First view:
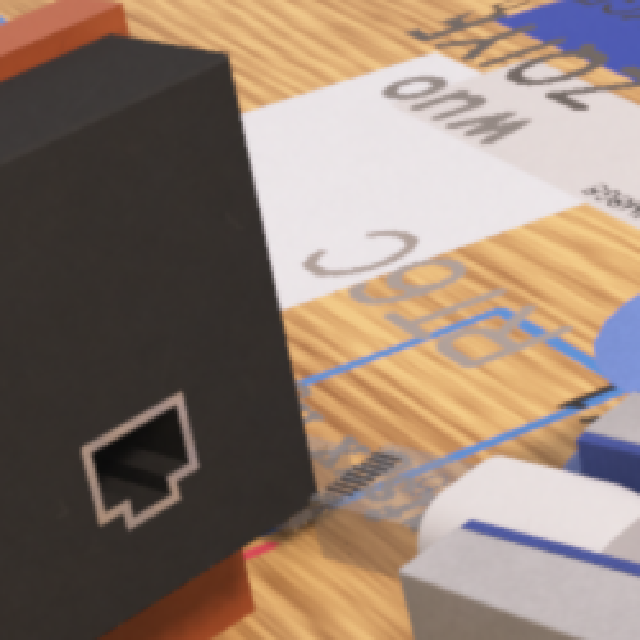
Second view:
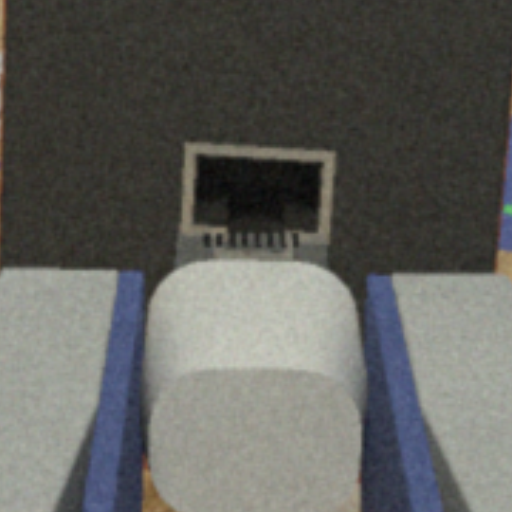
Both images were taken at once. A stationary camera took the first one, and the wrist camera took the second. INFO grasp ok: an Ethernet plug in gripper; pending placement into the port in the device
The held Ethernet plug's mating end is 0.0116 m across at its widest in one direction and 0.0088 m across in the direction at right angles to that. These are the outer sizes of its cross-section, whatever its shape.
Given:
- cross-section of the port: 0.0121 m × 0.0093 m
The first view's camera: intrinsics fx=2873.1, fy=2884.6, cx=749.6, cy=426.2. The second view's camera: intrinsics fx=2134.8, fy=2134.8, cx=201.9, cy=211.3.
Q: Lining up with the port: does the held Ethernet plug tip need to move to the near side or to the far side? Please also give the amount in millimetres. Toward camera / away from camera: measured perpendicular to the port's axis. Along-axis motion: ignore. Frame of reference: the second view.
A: 2.8 mm to the far side
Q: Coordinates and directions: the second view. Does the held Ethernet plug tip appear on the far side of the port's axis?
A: No
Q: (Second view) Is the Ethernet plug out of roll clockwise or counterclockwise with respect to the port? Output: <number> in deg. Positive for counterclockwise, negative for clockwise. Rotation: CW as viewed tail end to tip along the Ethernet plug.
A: 2
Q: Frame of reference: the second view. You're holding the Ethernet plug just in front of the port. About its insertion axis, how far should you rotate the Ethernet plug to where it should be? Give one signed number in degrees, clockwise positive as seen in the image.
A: +2°
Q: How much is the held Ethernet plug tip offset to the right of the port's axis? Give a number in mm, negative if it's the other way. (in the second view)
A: -0.3
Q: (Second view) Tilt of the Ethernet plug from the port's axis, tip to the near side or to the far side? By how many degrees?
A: 0 deg
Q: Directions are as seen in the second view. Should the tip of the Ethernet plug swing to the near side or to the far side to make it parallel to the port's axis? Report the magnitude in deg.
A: 0 deg
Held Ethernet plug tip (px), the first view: (353, 498)
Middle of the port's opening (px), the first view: (140, 458)
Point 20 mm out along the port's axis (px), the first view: (274, 497)
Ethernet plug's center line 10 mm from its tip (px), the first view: (430, 519)
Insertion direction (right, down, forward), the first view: [-0.79, -0.19, 0.58]
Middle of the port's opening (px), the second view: (257, 193)
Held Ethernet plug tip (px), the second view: (250, 271)
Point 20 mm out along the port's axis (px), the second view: (254, 258)
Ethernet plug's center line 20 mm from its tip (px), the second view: (252, 360)
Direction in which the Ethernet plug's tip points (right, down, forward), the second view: [0.01, -0.29, 0.96]
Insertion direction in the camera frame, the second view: [0.04, -0.28, 0.96]
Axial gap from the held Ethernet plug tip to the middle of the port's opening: 32.2 mm
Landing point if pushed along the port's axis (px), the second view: (255, 165)
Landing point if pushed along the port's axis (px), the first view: (132, 435)
